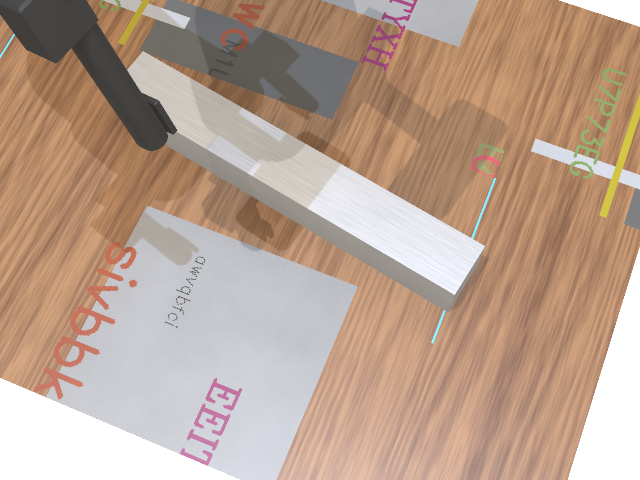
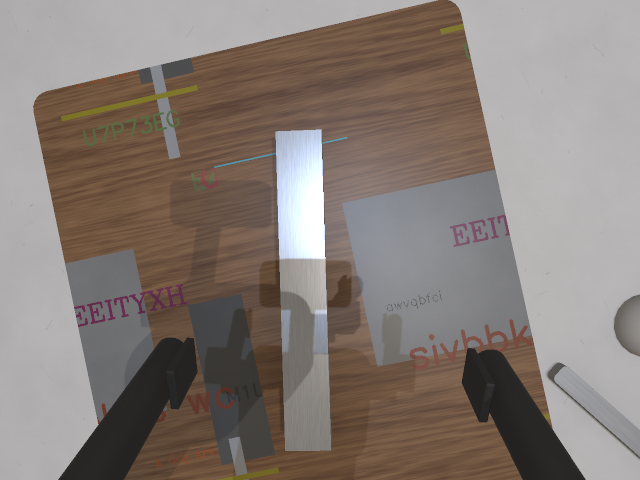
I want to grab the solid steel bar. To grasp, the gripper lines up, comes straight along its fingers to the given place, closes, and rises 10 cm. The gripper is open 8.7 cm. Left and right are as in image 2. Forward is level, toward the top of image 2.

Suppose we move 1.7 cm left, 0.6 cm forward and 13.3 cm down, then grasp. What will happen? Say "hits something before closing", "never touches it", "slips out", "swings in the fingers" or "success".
success
